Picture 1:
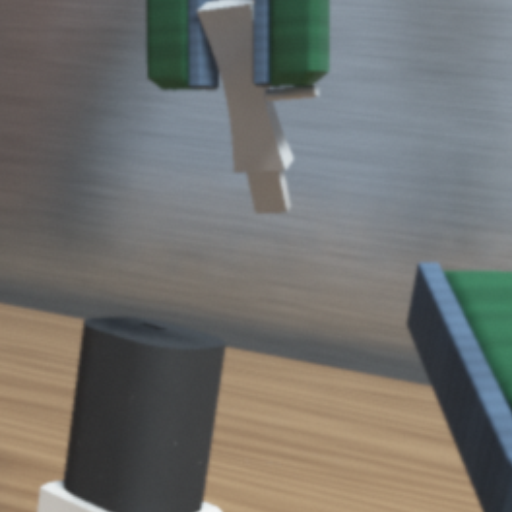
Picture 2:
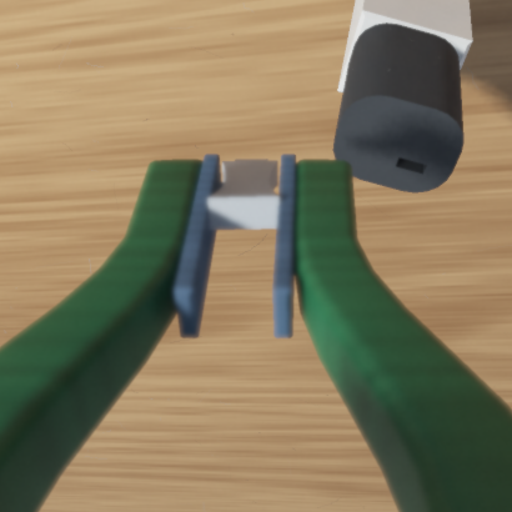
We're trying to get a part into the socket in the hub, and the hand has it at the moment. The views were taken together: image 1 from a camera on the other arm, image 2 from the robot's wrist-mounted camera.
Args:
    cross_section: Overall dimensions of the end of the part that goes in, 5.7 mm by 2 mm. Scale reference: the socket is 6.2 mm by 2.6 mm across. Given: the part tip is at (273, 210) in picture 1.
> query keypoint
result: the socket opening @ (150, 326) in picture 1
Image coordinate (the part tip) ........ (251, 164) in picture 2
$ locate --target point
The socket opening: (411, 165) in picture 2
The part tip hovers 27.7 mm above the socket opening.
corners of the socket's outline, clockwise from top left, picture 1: (134, 322), (143, 322), (167, 329), (158, 329)
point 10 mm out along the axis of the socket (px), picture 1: (157, 276)
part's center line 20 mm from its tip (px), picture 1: (249, 100)
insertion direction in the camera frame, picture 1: [-0.13, 0.98, 0.12]
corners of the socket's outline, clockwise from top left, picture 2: (399, 157), (426, 165), (423, 174), (395, 166)
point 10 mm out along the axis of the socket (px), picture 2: (409, 195)
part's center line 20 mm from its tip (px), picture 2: (248, 187)
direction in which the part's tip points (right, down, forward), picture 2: [-0.05, -0.15, 0.99]
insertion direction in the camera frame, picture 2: [0.13, -0.58, 0.80]
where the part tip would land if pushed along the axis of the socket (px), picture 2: (277, 83)
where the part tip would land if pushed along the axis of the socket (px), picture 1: (249, 370)
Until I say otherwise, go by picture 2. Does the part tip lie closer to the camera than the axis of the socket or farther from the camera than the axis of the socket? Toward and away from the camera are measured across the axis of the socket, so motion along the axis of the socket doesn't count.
closer
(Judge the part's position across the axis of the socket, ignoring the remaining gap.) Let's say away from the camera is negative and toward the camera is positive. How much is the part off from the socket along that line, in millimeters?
+15 mm
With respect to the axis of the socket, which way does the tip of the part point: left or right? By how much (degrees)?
6.7 degrees left
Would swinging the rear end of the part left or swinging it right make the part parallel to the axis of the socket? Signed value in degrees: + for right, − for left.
-6.7
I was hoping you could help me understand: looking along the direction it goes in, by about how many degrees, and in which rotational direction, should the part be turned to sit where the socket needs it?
15.1° clockwise
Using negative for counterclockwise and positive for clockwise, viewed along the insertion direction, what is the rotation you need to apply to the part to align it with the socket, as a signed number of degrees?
+15.1°
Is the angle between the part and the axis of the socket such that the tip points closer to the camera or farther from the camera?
farther
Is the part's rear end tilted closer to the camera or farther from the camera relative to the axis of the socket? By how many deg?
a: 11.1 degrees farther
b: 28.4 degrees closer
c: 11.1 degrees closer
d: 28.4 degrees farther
b
